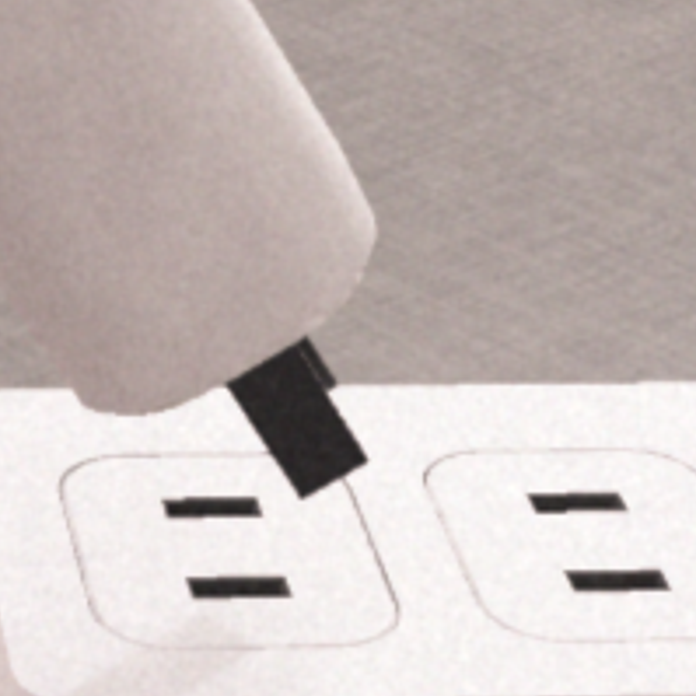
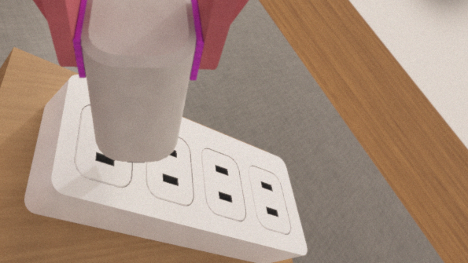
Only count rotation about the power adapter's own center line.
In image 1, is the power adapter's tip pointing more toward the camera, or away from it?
away
